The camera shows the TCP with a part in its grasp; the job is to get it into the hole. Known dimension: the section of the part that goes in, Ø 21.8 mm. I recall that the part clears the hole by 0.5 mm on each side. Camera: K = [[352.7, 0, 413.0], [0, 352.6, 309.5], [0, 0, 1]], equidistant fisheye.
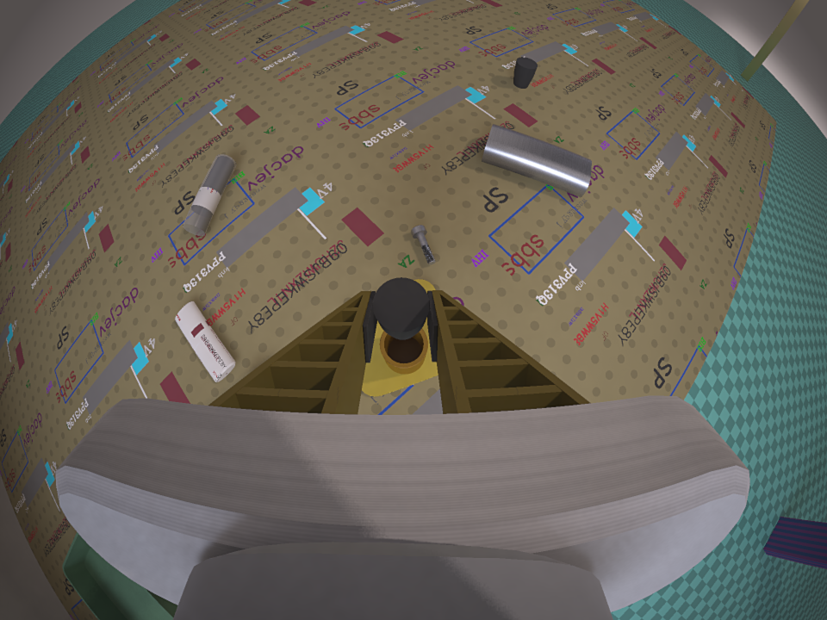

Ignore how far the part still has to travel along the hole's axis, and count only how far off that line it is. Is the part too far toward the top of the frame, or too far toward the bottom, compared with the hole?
Too far toward the top
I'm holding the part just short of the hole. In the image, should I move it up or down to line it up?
down
